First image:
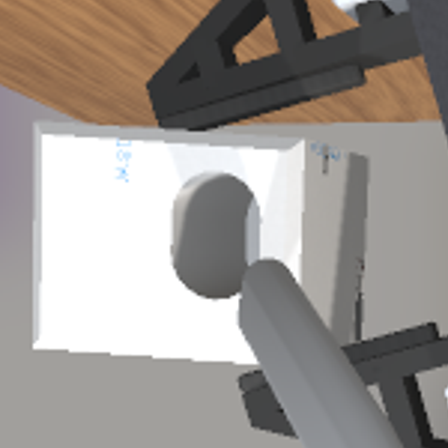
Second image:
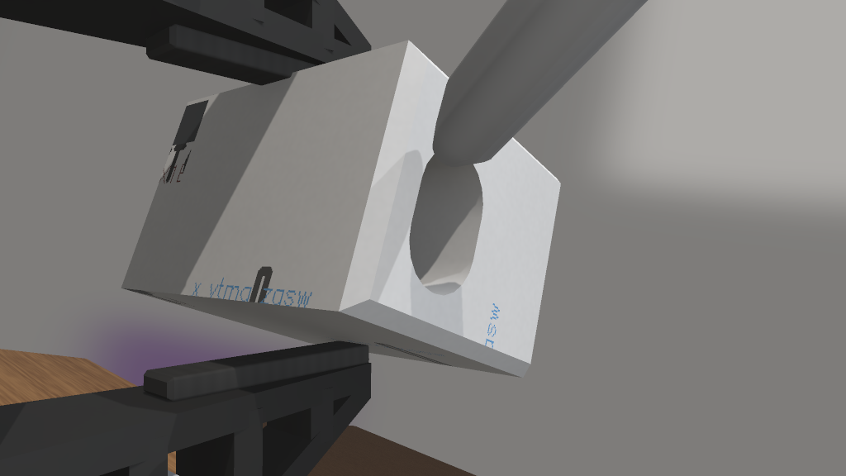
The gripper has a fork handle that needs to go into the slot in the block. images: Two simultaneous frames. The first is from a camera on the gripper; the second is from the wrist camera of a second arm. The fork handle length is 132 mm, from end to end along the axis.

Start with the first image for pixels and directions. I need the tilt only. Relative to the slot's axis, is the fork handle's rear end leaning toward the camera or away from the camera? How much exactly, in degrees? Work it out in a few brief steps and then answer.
Leading end at [257, 287]
30 mm back along its center line: [317, 389]
If it were straight, that would be at [181, 295]
The difference has a component of 116.8 px toward the camera
At about 9.49 px/mm, that's 116.8 / 9.49 = 12.3 mm
Its rear end leans asin(12.3 / 30) = 24° that way, so its leading end points away from the camera
So: toward, 24°
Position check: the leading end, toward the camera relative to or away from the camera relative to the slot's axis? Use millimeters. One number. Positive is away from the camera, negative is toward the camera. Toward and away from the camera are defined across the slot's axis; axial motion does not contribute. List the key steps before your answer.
The first image: leading end at [257, 287], slot at [215, 235]
The second image: leading end at [450, 140], slot at [449, 220]
Let g be the gap along the axis, d the offset away from the first image's camera, and s the offset downward in the first image
s ≈ 6.4 mm
In the first image it looks -4.8 mm out along the axis: 0.28 g + 0.96 d - 0.06 s = -4.8
In the second image it looks 0.3 mm out along the axis: 0.8 g + 0.58 d + 0.16 s = 0.3
Solving: g = 3.1 mm, d = -5.5 mm
So: -5.5
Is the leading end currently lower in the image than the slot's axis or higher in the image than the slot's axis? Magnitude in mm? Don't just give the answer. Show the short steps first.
Leading end at [257, 287], slot at [215, 235]
Gap along the axis ≈ 3.1 mm
Pushed straight in, it lands at [263, 286]
Its miss has a component of 52.8 px down in the image
Scale that way ≈ 8.24 px/mm
Offset = 52.8 / 8.24 = 6.4 mm
So: lower, 6.4 mm
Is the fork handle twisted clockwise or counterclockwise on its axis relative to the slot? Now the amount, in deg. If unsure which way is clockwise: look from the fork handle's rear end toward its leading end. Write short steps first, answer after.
Across its leading end, its midline runs from [242, 285] to [271, 288]
Matched to the slot, that would run from [242, 287] to [271, 287]
So it's rolled about 7° clockwise
So: clockwise, 7°
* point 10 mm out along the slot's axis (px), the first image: [191, 235]
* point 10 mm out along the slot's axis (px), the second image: [534, 218]
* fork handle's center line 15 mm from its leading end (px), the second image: [544, 30]
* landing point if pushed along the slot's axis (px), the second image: [425, 144]
